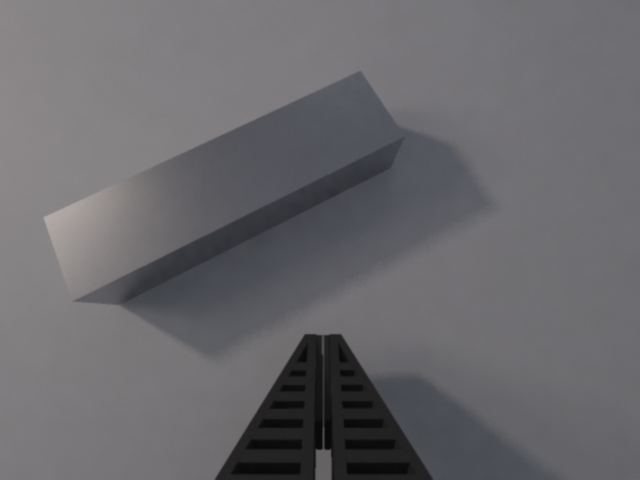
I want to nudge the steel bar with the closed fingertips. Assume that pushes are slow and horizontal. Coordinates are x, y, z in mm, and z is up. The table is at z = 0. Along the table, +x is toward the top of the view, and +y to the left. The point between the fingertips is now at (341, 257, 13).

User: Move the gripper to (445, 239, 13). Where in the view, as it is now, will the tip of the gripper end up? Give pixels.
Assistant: (365, 86)

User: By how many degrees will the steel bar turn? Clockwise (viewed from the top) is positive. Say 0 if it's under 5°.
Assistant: -25

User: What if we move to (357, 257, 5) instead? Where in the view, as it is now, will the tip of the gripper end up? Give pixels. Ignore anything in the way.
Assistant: (322, 300)
